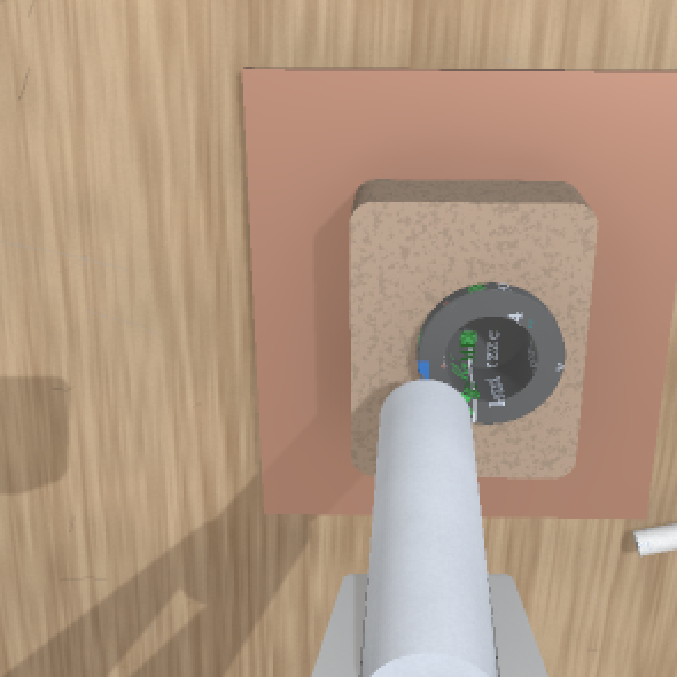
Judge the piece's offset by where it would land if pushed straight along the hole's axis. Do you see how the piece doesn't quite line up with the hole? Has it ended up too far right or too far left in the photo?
It's ended up too far left.

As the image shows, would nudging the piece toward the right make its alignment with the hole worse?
No

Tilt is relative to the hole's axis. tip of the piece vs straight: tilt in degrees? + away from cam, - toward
-3°

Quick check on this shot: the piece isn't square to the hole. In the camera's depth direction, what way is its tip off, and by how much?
Toward the camera, 3°

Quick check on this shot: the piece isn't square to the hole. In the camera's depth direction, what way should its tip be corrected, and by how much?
Away from the camera, 3°

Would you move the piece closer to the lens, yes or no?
Yes

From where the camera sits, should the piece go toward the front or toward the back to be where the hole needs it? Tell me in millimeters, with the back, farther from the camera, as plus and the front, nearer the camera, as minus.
-11 mm

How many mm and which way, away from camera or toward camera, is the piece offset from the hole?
11 mm away from the camera.
